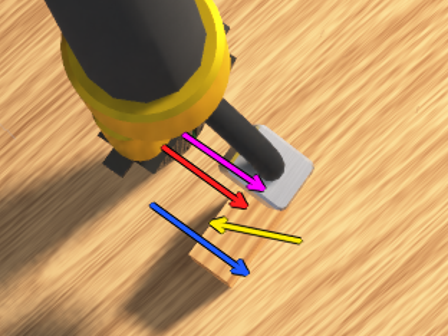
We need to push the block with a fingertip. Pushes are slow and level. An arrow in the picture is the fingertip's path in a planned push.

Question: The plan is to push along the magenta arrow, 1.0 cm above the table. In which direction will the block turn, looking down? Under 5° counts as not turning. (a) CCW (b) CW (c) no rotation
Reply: b
